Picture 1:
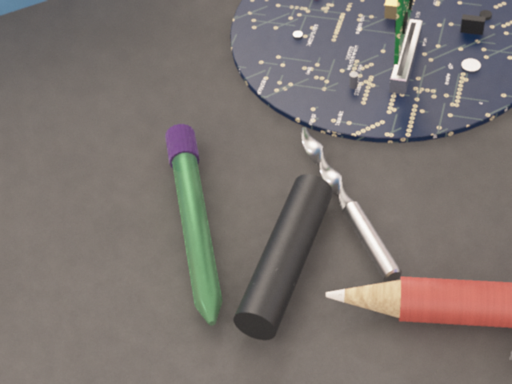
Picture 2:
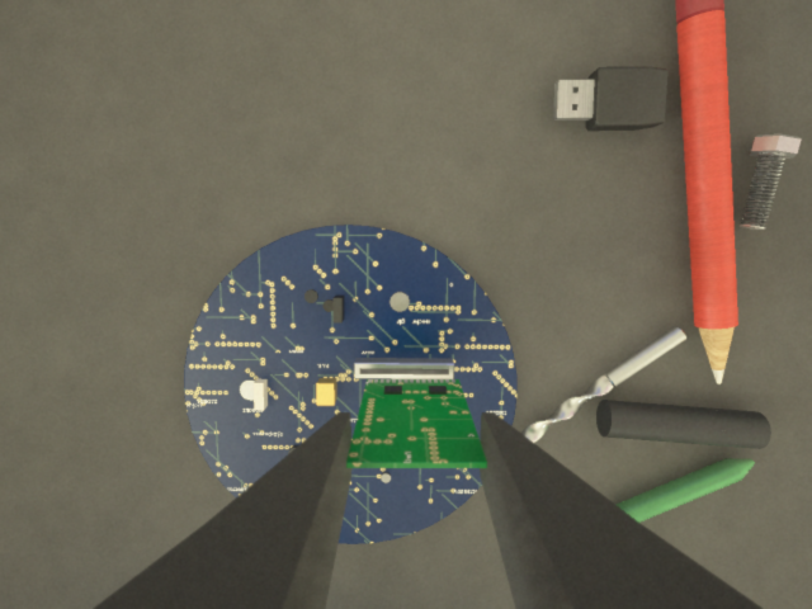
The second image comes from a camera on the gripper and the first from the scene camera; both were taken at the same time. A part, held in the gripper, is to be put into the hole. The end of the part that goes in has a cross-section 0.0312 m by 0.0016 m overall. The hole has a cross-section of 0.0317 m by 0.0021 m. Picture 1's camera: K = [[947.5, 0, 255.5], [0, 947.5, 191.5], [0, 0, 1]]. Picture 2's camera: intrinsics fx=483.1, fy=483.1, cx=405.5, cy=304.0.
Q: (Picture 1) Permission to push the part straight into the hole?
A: Not yet. Shift the part 1.5 mm right and 2.8 mm away from the camera. Then guide it straight in.
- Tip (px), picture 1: (403, 37)
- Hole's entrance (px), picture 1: (406, 48)
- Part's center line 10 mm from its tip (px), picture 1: (404, 15)
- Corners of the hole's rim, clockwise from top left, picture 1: (411, 21), (416, 22), (401, 76), (396, 75)
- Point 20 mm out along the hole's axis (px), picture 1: (409, 4)
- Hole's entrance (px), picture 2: (404, 371)
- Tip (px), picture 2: (412, 381)
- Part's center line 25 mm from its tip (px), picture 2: (414, 408)
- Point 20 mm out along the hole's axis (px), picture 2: (404, 390)
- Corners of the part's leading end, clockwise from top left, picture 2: (367, 378), (458, 378), (458, 383), (367, 383)
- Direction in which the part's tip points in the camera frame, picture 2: [0.00, -0.16, 0.99]
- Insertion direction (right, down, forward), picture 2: [0.00, -0.16, 0.99]
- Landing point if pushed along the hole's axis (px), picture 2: (412, 374)
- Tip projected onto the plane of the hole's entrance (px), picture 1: (402, 52)
